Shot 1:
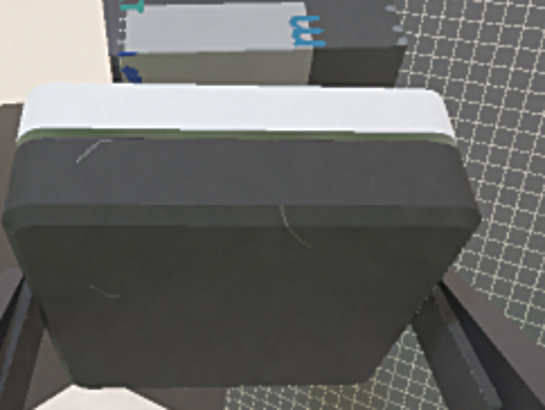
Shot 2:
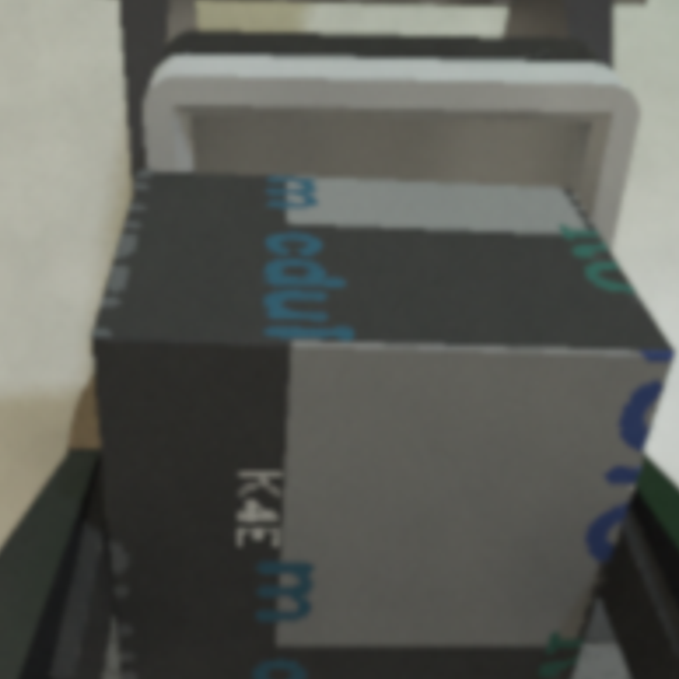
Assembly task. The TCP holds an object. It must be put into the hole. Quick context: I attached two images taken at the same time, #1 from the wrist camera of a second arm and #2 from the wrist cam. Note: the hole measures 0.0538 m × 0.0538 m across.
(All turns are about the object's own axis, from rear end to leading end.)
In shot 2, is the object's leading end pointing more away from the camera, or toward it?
away

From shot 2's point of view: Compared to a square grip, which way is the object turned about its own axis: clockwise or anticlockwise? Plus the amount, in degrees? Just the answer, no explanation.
clockwise, 2 degrees

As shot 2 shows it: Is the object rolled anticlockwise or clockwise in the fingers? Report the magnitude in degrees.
clockwise, 2 degrees

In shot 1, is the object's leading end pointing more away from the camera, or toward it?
toward
